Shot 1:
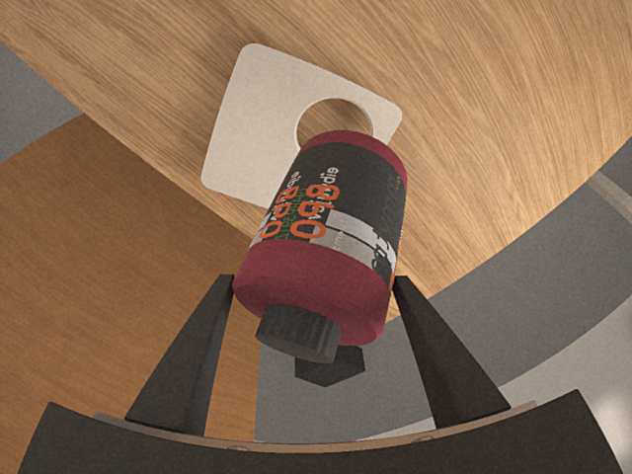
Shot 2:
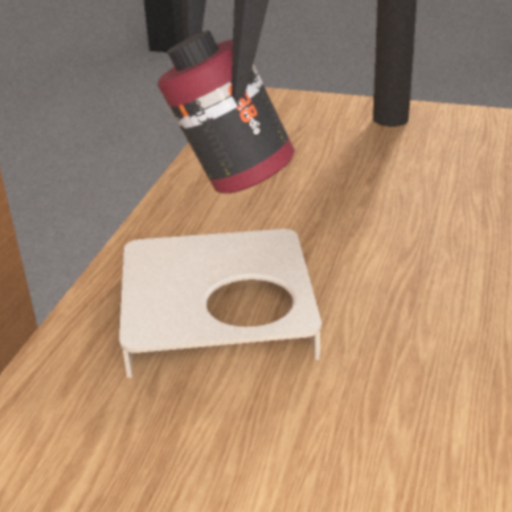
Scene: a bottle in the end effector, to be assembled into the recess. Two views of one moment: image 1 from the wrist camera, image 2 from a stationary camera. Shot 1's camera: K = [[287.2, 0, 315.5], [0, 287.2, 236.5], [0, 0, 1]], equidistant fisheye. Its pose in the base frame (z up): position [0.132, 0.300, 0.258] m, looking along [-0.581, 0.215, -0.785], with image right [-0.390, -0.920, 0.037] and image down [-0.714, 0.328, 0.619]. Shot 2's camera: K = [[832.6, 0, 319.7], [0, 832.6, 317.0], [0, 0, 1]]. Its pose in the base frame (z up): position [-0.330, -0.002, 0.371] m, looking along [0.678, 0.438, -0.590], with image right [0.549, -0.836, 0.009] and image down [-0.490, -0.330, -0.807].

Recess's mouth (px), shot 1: (334, 134)
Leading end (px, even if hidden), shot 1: (351, 175)
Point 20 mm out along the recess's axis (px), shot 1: (336, 142)
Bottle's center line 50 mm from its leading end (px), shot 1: (324, 256)
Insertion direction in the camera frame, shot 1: [-0.04, -0.62, 0.78]
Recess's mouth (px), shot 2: (249, 299)
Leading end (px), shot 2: (255, 171)
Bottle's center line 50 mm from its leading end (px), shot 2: (219, 102)
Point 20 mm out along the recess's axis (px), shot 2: (248, 276)
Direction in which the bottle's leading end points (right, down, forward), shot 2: [0.41, 0.79, 0.45]
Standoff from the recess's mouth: 97.9 mm
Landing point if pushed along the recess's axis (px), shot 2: (260, 294)
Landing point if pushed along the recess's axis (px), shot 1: (333, 124)
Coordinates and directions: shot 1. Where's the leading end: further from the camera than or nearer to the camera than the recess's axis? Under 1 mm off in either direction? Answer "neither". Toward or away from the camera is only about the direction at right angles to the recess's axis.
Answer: Nearer
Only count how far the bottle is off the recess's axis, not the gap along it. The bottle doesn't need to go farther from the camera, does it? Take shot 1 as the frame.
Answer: Yes, it does.
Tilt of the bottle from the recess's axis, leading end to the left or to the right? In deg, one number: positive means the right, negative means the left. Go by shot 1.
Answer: 23
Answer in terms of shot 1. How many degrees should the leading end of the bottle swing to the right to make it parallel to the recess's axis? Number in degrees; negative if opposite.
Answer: -23
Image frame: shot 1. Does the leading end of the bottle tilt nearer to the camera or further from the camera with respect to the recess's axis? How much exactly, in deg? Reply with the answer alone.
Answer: Nearer, 11°
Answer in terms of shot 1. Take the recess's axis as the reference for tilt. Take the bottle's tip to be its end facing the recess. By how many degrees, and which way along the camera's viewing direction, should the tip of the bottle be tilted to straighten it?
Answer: 11° away from the camera
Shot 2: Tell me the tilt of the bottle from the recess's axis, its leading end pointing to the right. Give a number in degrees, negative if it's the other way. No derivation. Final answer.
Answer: 24
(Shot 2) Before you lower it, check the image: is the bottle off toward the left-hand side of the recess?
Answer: No
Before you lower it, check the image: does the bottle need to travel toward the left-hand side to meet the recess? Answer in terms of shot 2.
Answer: Yes
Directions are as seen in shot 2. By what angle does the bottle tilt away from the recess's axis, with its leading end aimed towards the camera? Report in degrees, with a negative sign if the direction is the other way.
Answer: 9
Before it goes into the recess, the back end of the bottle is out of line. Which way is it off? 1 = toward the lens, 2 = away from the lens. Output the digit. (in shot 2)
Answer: 2
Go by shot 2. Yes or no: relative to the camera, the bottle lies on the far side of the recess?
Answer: Yes
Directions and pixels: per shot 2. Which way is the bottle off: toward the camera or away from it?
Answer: Away from the camera, 5.1 mm.
